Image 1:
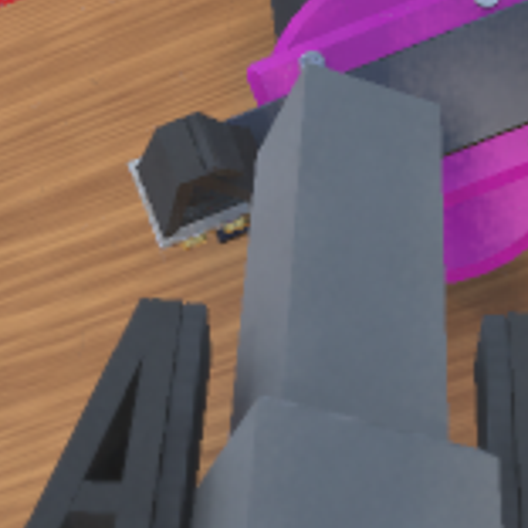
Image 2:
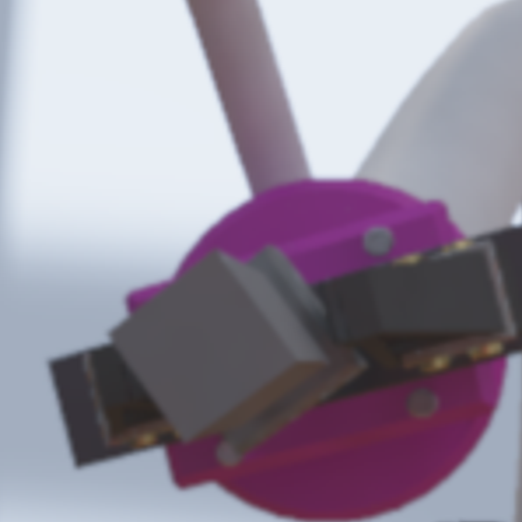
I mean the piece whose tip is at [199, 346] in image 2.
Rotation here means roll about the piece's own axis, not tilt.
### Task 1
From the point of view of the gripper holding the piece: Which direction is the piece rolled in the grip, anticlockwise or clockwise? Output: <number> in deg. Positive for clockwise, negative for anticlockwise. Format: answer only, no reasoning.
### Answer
21

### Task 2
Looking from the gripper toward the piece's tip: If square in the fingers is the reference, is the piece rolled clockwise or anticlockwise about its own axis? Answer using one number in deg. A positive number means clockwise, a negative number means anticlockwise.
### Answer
21

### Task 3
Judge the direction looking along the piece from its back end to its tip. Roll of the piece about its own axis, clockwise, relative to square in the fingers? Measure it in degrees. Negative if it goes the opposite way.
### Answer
21

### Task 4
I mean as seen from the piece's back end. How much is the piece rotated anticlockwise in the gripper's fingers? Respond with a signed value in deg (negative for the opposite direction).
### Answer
-21
